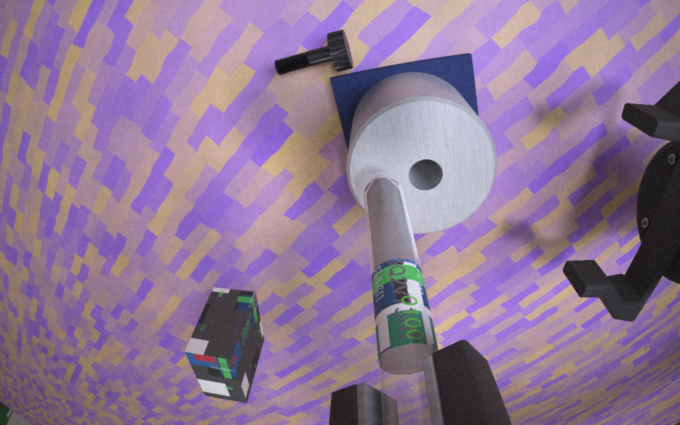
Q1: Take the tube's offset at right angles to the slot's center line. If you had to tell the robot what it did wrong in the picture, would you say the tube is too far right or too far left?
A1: I'd say it's too far left.

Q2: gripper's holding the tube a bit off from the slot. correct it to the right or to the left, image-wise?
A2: to the right

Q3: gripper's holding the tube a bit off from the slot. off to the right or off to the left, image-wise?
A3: to the left

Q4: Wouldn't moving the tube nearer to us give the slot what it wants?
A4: No

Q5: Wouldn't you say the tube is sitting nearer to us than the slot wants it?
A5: Yes

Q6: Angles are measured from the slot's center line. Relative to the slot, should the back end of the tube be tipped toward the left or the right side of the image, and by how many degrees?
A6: Toward the left side, 3.7 degrees

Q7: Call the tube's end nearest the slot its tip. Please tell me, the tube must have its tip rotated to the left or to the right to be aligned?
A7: To the right.

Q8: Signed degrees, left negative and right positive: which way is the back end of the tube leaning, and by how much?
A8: +3.7°

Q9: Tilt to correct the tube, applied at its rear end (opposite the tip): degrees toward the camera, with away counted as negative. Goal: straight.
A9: 5.2°

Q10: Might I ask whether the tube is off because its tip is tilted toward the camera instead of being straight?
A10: Yes

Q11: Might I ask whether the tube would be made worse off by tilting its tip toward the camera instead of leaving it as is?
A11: Yes
